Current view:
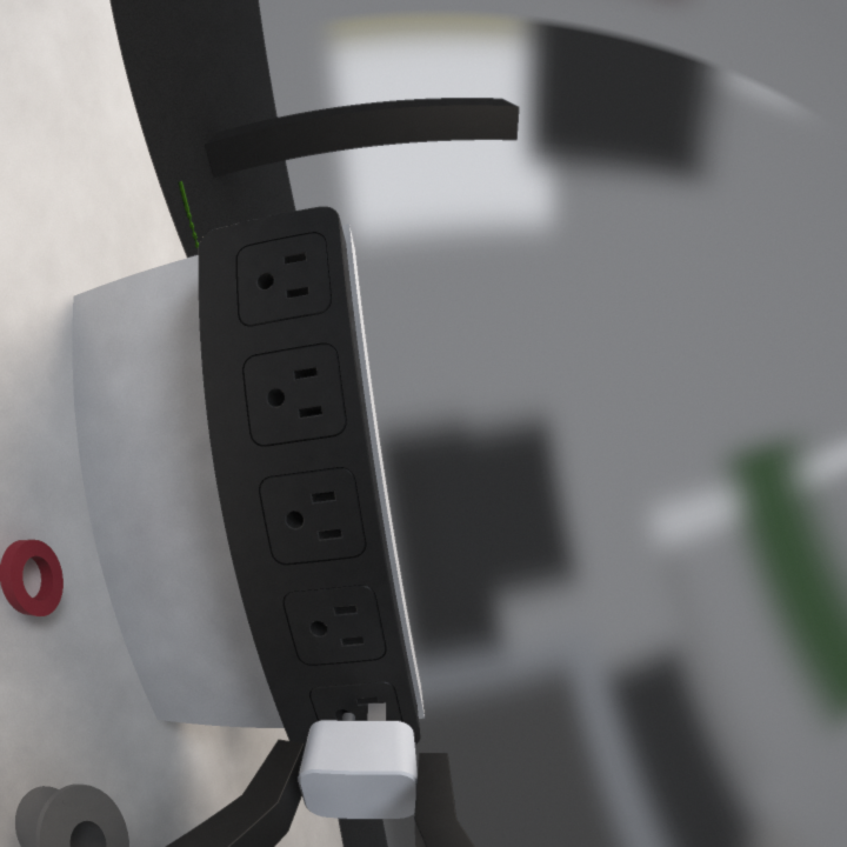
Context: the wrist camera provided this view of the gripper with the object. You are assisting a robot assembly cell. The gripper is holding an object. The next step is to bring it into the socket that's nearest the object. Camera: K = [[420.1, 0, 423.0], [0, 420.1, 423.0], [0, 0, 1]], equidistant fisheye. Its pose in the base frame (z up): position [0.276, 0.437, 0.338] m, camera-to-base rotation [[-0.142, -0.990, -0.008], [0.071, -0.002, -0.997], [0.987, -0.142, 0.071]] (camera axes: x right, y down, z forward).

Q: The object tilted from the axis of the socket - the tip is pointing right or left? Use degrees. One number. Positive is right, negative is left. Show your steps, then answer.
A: Tip at (364, 716)
30 mm back along its center line: (361, 770)
If it were straight, that would be at (360, 770)
The difference has a component of 0.6 px right
At about 3.17 px/mm, that's 0.6 / 3.17 = 0.2 mm
Its rear end leans asin(0.2 / 30) = 0° that way
Answer: 0

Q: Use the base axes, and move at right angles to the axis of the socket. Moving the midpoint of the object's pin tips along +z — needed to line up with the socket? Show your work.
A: Move right ≈ -2.7 mm, along [-0.27, 0.00, 0.96]
Move to the far side ≈ 2.2 mm, along [-0.96, 0.00, -0.27]
z: -2.7 × 0.96 + 2.2 × -0.27 = -3.2 mm
Answer: no

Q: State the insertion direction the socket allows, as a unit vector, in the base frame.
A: [0.00, -1.00, 0.00]

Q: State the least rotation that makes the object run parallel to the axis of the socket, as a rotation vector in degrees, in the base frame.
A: [0, 0, 0]

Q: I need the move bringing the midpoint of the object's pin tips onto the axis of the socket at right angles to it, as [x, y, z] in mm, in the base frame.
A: [-1.4, 0.0, -3.2]

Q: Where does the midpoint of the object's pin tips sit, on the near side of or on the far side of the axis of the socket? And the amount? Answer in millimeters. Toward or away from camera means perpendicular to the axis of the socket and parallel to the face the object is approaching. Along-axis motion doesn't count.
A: near side, 2.2 mm

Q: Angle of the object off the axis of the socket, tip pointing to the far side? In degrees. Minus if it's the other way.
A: 0

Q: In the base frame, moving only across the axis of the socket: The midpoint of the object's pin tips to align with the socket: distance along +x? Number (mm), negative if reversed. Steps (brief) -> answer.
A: Move right ≈ -2.7 mm, along [-0.27, 0.00, 0.96]
Move to the far side ≈ 2.2 mm, along [-0.96, 0.00, -0.27]
x: -2.7 × -0.27 + 2.2 × -0.96 = -1.4 mm
Answer: -1.4

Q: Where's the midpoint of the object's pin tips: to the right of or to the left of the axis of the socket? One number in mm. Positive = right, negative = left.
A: 2.7

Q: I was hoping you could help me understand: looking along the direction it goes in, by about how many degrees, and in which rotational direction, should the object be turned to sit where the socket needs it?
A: 7° counterclockwise
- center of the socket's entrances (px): (357, 714)
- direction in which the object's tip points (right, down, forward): [-0.08, 0.00, 1.00]
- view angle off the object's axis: 40°
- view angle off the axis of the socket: 40°
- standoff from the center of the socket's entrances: 3.4 mm
